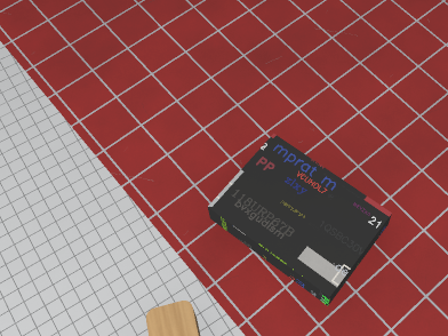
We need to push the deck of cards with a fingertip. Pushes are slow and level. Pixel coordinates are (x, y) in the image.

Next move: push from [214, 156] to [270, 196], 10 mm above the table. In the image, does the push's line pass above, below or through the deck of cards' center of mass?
Through it

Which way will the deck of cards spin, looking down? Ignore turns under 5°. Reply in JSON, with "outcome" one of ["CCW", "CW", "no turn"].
{"outcome": "no turn"}
